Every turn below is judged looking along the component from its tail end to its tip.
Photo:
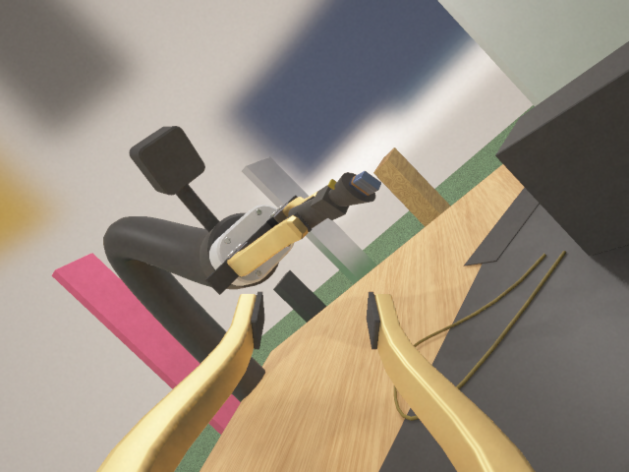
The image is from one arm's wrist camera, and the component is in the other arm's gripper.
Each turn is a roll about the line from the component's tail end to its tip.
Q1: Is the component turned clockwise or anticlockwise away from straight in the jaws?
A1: clockwise
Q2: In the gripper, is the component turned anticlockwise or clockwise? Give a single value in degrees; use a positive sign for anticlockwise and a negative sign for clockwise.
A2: -17
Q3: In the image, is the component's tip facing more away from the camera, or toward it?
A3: toward
